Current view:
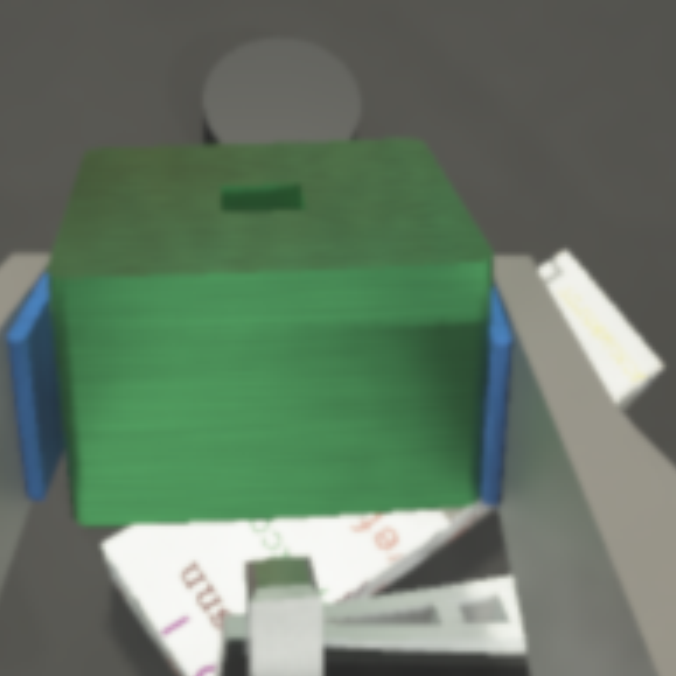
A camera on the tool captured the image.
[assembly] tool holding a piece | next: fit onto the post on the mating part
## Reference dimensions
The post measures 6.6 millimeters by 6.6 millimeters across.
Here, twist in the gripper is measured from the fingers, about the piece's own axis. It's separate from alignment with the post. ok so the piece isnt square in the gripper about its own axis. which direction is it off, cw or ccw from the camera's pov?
ccw

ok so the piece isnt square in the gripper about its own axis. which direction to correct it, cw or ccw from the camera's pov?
cw

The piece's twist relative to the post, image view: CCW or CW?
CW

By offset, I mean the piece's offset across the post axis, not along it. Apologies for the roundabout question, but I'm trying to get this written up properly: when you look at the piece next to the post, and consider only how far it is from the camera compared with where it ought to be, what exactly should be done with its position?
Move it closer to the camera

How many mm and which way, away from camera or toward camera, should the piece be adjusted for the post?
6 mm toward the camera.

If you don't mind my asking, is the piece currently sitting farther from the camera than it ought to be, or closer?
farther

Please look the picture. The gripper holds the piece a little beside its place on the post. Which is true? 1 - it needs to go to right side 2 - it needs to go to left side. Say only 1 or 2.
1

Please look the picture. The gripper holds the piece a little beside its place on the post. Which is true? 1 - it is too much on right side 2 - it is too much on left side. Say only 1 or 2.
2

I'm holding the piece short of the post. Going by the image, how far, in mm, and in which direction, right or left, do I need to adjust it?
1 mm, right
